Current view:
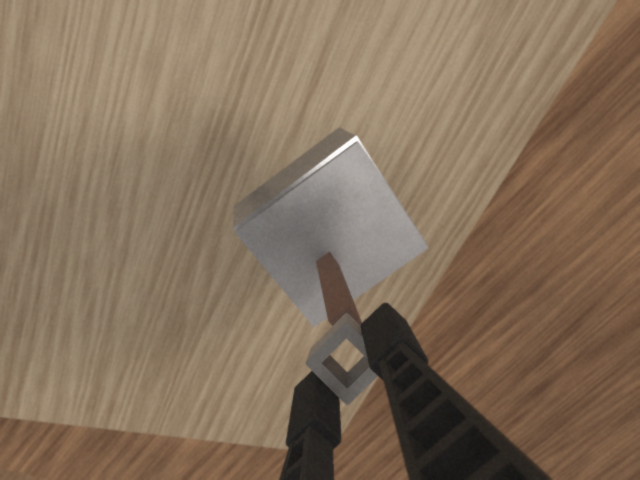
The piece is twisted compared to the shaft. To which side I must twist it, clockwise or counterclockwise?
Clockwise
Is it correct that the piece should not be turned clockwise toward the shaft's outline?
No
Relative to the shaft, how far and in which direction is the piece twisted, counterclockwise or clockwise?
It's twisted 10° counterclockwise.
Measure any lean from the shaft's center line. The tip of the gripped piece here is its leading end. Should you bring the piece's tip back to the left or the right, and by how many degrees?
The left, 5°
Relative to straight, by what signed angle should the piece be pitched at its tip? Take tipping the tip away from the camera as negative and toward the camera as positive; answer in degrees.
+17°
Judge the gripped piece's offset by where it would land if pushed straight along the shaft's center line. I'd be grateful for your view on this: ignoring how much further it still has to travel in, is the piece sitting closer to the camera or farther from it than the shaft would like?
farther
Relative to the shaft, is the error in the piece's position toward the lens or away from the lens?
Away from the lens
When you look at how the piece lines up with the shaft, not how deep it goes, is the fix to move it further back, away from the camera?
No
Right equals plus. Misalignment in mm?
-1.9 mm
